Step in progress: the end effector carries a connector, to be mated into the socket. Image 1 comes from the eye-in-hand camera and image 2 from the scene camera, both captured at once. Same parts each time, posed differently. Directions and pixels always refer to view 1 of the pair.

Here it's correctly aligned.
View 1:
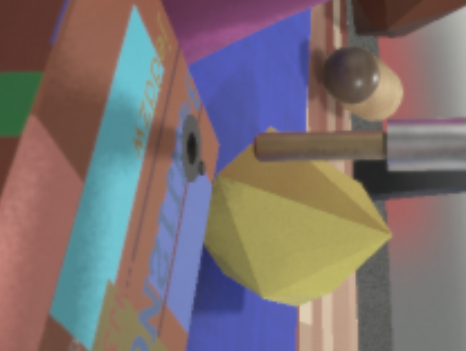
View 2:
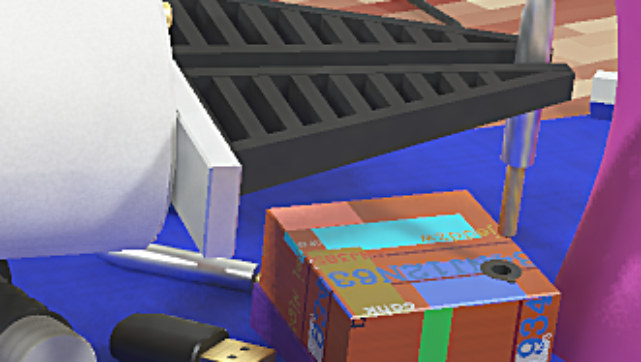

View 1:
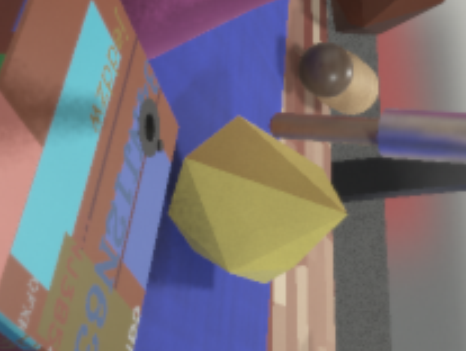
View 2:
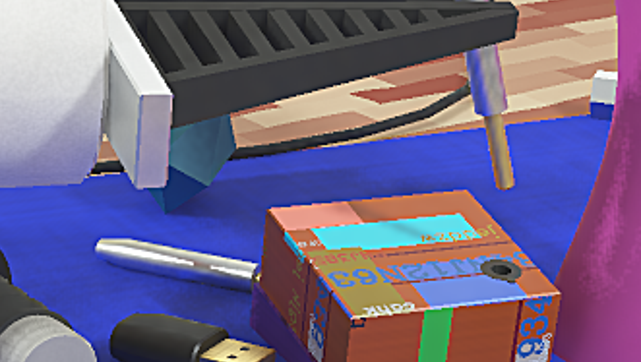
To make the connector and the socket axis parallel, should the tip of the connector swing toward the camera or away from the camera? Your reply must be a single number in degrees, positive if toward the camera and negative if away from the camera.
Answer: 17
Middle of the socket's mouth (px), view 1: (149, 127)
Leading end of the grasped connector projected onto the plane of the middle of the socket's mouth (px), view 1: (145, 127)
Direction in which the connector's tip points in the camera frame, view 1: [-0.95, -0.07, 0.31]
